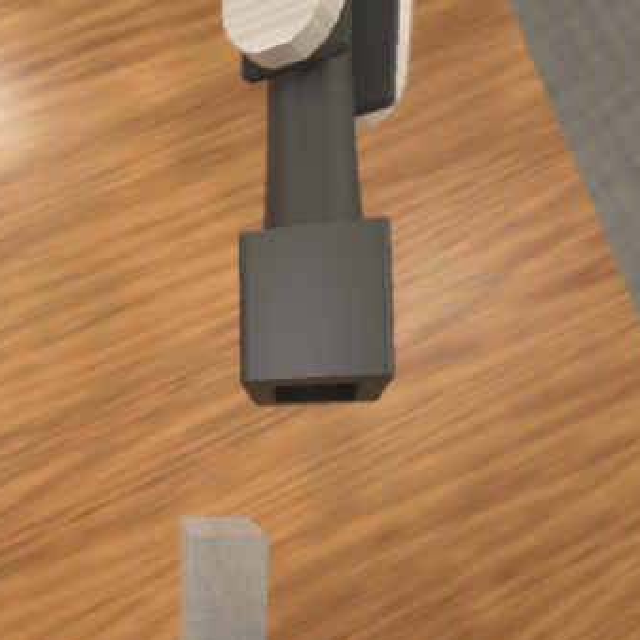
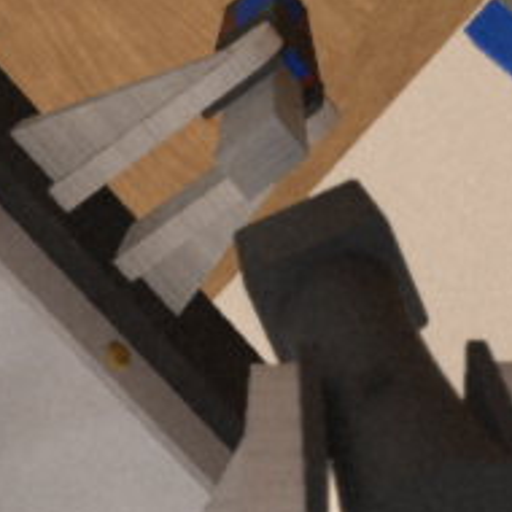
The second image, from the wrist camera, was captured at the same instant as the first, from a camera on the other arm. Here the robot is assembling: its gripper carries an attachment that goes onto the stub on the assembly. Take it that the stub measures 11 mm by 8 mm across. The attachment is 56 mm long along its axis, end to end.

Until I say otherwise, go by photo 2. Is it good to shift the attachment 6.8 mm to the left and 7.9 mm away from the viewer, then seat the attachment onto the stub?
Not yet. That move goes the wrong way. Tilt the attachment's tail end 7° to the left and 5° away from the viewer, pivoting on its leading end. Twist it 16° anticlockwise, as seen from its tail end. Move the attachment 6.8 mm to the left and 7.9 mm toward the viewer. Then guide it straight on.
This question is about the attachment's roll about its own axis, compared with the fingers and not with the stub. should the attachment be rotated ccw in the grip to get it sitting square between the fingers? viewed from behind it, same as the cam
no
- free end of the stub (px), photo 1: [220, 525]
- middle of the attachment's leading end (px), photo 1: [315, 393]
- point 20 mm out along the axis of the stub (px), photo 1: [222, 343]
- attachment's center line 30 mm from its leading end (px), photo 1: [309, 130]
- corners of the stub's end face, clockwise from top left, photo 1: [180, 516], [247, 516], [268, 536], [189, 536]
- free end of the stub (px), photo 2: [261, 158]
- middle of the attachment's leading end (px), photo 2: [315, 253]
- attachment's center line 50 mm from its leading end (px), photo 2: [422, 486]
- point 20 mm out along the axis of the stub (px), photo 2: [259, 215]
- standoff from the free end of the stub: 14.6 mm
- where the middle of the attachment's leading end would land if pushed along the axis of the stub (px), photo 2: [310, 208]
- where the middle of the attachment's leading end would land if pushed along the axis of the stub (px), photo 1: [312, 524]
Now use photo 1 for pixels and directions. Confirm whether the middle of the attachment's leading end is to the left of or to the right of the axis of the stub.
right
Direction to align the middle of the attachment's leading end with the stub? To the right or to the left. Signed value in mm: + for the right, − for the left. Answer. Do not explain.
-9.9
